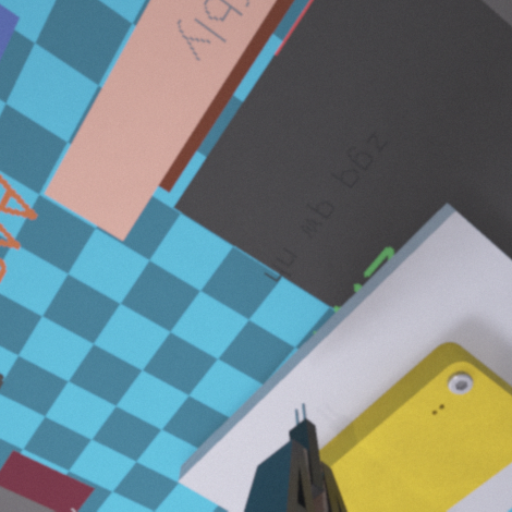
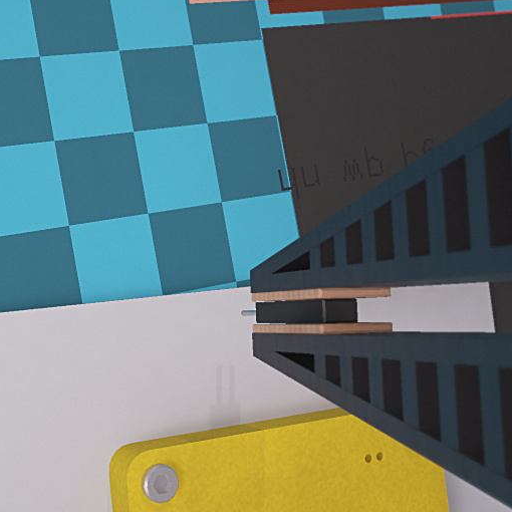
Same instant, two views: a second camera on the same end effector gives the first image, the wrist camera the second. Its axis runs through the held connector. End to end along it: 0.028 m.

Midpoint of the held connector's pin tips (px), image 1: (300, 407)
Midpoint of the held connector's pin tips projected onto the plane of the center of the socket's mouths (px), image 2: (249, 313)
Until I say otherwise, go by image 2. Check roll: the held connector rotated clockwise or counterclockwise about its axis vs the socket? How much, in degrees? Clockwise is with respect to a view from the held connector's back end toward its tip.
Clockwise, 5°
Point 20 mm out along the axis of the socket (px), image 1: (465, 468)
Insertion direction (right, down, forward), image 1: [0.00, -0.40, 0.92]
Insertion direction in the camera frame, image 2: [-0.37, 0.11, 0.92]
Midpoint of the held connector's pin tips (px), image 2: (249, 313)
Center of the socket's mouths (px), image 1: (438, 409)
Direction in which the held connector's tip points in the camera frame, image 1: [0.00, -0.40, 0.92]
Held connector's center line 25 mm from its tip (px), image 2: (328, 311)
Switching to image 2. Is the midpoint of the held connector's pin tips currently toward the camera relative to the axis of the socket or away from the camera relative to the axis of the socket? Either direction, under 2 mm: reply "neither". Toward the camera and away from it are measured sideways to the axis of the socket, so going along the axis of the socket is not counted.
Toward
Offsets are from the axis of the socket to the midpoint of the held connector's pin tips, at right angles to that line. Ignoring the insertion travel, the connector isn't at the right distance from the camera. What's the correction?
Move it farther from the camera.
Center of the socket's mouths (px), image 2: (374, 457)
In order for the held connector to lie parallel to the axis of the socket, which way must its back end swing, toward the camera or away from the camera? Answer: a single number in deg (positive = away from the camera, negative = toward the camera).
0
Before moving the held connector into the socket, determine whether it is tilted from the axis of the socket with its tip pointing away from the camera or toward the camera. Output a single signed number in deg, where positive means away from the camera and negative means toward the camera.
0
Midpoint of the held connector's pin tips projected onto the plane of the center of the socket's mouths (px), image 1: (299, 407)
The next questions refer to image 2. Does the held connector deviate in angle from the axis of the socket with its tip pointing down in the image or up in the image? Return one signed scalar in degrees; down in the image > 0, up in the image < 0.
0
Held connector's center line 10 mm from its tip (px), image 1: (302, 434)
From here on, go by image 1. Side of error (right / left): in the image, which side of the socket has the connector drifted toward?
Left
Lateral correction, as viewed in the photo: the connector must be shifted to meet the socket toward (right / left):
Right
